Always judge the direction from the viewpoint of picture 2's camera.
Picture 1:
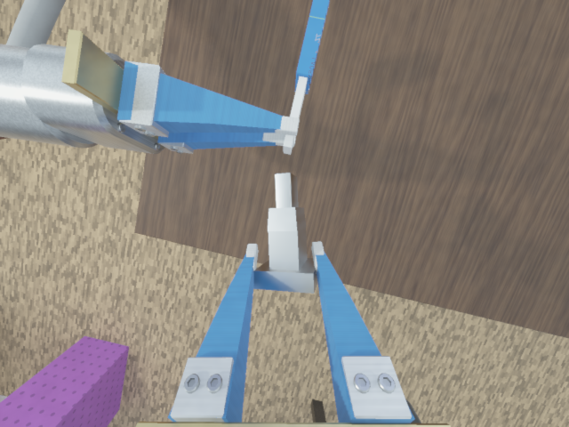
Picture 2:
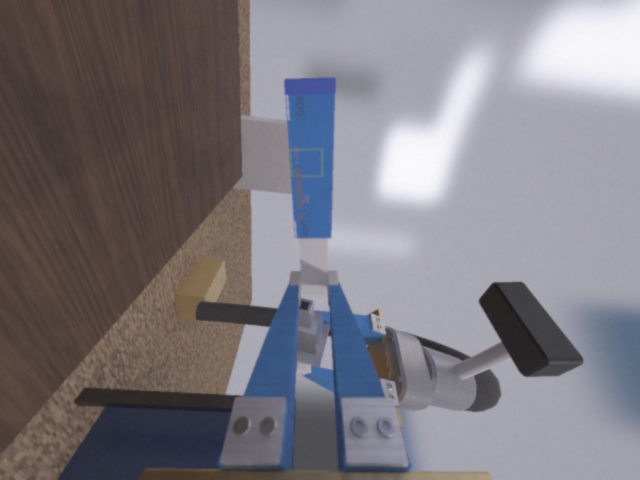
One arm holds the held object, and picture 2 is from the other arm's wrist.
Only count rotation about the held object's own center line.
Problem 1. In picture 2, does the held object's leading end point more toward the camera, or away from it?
Toward
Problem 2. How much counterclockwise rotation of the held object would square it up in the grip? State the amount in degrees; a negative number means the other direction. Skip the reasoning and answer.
+15
